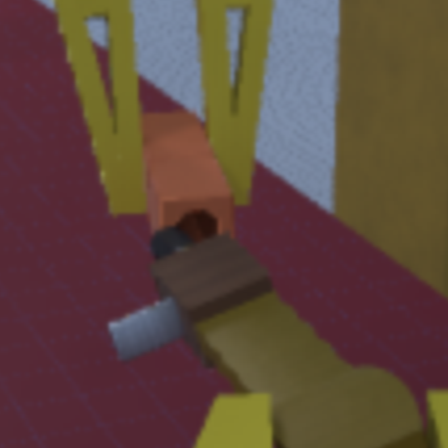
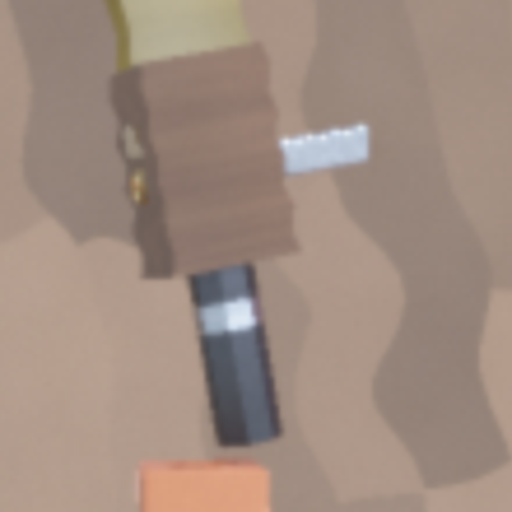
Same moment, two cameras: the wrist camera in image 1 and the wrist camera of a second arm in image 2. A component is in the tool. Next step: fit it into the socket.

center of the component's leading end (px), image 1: [168, 244]
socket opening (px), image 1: [197, 230]
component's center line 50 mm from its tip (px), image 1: [319, 410]
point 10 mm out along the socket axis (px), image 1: [208, 262]
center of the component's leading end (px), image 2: [250, 441]
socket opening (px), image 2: [200, 464]
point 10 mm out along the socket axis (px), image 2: [198, 323]
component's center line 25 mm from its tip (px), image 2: [189, 91]
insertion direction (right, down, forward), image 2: [0.03, 1.00, 0.08]
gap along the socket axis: 1.5 mm
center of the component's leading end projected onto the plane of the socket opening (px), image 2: [250, 462]
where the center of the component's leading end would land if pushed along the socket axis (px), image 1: [167, 239]

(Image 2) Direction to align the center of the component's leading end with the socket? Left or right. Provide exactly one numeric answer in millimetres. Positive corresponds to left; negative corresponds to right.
3.5

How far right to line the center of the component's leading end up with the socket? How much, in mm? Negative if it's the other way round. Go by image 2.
-3.5

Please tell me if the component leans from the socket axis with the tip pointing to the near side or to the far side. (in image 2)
far side

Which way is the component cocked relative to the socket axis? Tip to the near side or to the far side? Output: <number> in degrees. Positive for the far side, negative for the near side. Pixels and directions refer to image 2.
4

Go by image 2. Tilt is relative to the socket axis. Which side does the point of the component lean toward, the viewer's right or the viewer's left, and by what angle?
The viewer's right, 9°
